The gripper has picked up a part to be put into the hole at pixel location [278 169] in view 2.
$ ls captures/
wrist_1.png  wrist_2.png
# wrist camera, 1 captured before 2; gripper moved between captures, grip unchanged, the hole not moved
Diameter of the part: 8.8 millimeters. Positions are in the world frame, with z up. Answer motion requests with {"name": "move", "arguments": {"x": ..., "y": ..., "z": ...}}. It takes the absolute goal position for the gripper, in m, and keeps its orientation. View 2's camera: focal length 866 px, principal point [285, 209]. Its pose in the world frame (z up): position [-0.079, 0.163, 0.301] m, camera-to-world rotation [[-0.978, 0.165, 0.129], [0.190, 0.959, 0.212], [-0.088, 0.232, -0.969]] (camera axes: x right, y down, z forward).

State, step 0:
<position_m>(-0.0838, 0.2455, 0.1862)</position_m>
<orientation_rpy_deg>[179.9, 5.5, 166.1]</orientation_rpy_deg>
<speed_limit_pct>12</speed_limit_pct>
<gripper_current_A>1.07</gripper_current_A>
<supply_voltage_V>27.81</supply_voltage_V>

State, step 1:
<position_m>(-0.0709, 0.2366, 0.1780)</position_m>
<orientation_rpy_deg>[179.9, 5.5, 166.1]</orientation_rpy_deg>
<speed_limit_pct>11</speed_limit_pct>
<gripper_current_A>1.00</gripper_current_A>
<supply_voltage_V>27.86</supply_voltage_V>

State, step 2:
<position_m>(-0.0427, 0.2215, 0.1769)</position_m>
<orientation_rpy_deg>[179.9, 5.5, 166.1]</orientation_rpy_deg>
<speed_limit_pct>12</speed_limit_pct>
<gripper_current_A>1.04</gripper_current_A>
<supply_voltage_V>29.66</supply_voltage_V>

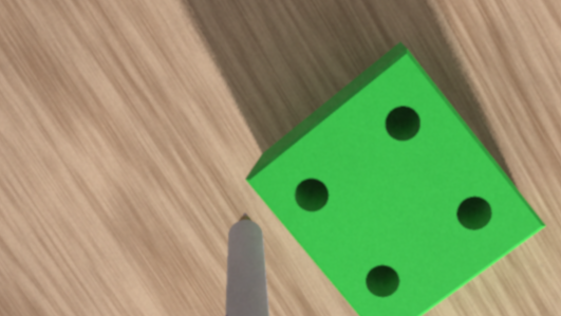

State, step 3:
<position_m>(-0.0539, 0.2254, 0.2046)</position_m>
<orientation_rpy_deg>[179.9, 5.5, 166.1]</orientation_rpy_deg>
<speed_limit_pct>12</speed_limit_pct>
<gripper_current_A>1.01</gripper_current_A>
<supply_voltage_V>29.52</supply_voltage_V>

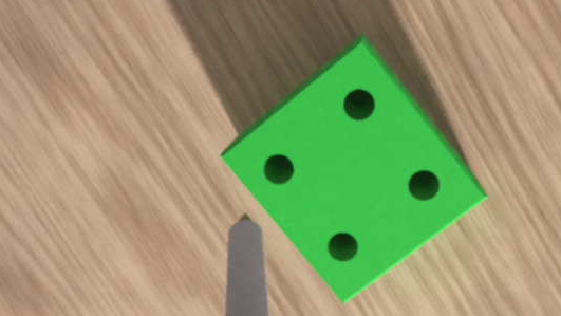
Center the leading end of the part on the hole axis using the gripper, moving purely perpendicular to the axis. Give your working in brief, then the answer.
Now at (-0.0539, 0.2254, 0.2046)
Move by (-0.0074, -0.0054, 0.0000)
x: -0.0539 - 0.0074 = -0.0613
y: 0.2254 - 0.0054 = 0.2200
z: 0.2046 + 0.0000 = 0.2046
Answer: {"name": "move", "arguments": {"x": -0.0613, "y": 0.2200, "z": 0.2046}}
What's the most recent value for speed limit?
12%
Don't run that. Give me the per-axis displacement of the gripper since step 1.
(0.0170, -0.0112, 0.0266)
